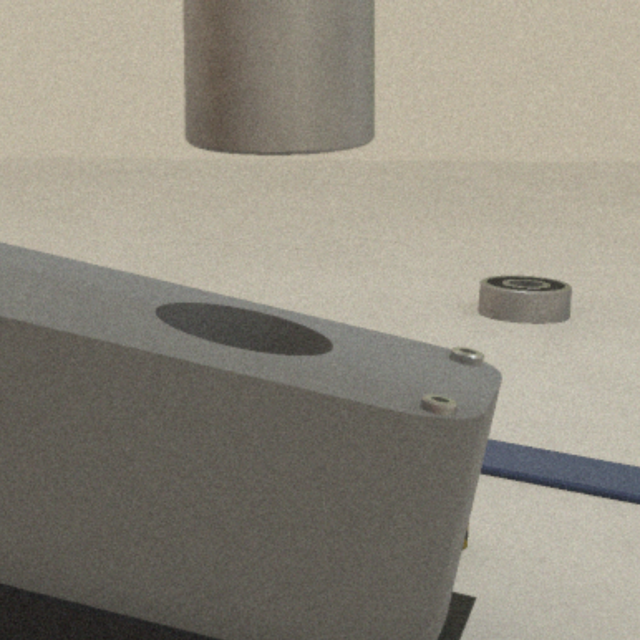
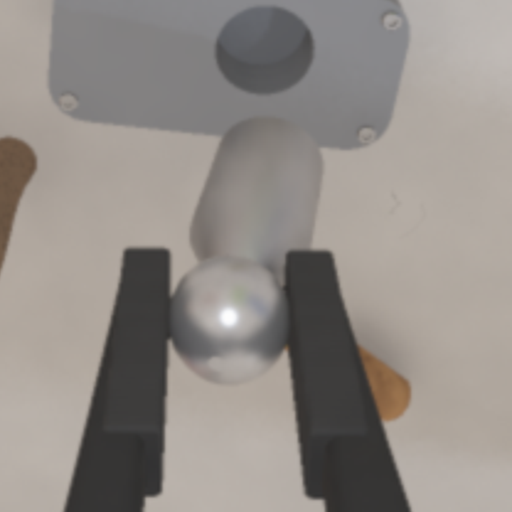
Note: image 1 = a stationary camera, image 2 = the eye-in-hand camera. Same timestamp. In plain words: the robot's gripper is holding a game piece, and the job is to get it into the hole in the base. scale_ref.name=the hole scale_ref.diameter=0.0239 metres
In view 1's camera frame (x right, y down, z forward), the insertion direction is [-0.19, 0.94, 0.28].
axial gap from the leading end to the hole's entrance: 27.4 mm
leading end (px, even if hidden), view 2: [269, 162]
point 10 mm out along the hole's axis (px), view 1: [259, 255]
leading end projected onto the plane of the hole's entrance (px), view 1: [236, 350]
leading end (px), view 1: [279, 140]

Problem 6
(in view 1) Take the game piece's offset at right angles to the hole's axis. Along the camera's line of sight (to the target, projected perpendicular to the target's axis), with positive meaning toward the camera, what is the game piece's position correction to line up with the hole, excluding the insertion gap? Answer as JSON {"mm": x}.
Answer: {"mm": -13.5}

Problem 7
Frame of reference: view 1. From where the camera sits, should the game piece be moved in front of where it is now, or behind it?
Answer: behind
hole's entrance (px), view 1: [244, 328]
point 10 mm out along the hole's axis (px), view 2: [267, 70]

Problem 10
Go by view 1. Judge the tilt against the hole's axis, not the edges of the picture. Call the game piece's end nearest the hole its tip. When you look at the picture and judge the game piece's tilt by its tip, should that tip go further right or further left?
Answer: The tip should go further left.

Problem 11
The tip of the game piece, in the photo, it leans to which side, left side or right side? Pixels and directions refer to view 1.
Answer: right

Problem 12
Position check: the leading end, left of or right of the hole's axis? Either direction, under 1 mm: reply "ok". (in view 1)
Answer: ok
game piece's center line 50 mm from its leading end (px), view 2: [228, 321]
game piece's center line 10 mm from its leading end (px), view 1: [279, 60]
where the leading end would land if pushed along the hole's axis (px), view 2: [262, 100]
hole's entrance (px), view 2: [264, 51]

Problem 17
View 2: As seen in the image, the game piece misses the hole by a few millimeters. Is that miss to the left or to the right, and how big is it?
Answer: To the left, 2.1 mm

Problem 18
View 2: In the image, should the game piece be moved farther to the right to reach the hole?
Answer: Yes
